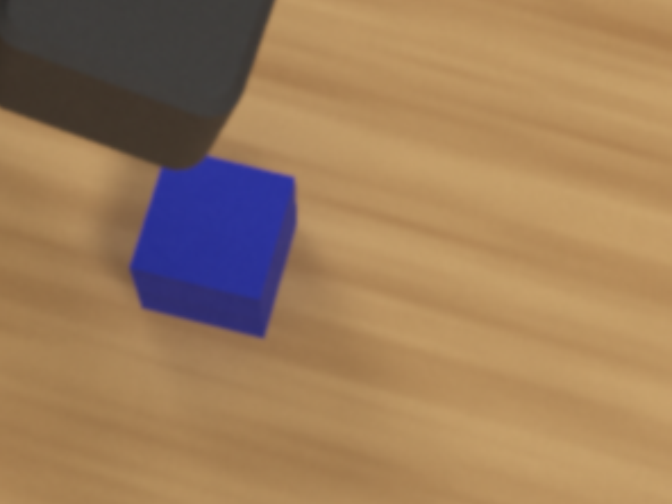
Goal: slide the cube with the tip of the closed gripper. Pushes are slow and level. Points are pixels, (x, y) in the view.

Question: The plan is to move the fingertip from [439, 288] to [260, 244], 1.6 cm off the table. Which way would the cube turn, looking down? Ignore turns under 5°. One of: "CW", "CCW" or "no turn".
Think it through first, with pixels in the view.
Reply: In the view, it goes mostly left.
The center of mass is at [216, 243]. Projected to the push's height, it's at [215, 234].
The push's line passes through the center of mass.
Pushing left, through the center of mass, slides it with almost no turn.
Answer: no turn
